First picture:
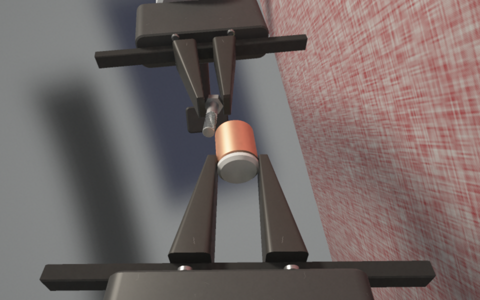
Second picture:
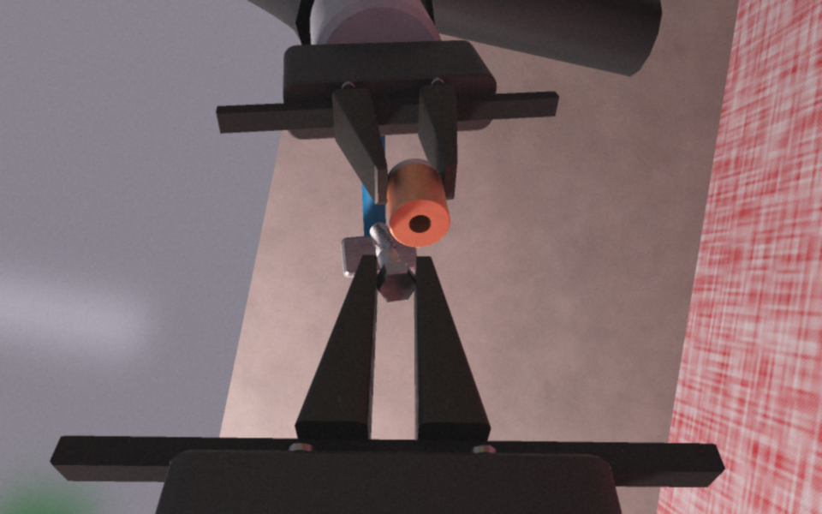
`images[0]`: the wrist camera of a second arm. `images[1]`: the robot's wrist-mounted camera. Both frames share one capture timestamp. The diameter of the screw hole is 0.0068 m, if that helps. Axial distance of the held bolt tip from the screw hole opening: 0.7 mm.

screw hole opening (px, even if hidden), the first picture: [234, 134]
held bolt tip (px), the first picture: [208, 132]
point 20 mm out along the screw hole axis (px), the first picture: [231, 108]
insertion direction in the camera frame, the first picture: [0.09, 0.71, -0.70]
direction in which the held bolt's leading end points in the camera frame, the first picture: [-0.02, 0.58, -0.81]
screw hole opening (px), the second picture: [420, 224]
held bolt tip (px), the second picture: [379, 230]
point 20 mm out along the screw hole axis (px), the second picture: [426, 268]
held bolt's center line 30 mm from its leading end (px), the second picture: [397, 284]
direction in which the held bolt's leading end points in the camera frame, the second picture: [-0.20, -0.50, 0.85]
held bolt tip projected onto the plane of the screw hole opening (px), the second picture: [379, 229]
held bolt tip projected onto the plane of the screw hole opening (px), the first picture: [208, 133]

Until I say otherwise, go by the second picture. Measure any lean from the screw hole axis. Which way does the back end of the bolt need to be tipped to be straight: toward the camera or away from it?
The back end needs to be tipped away from the camera.

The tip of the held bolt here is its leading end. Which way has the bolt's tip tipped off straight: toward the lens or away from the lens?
Away from the lens, by 9.4°.

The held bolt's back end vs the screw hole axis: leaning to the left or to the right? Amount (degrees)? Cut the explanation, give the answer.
right, 7.6°

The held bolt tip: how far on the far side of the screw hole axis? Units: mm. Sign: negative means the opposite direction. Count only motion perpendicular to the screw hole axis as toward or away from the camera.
0.4
